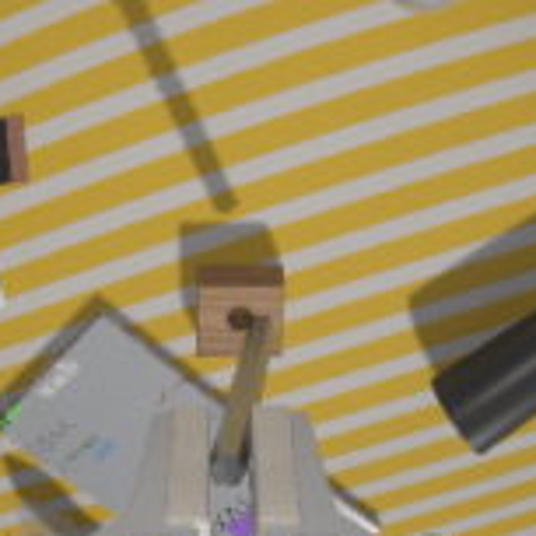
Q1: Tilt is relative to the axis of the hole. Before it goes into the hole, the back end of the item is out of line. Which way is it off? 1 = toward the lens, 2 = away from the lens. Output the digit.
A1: 1

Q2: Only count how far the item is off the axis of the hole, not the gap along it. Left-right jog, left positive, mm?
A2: 5 mm

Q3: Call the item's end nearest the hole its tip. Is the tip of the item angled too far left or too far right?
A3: Too far right

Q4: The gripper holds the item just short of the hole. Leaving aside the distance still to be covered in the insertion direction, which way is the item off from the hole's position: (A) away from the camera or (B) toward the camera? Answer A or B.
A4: B
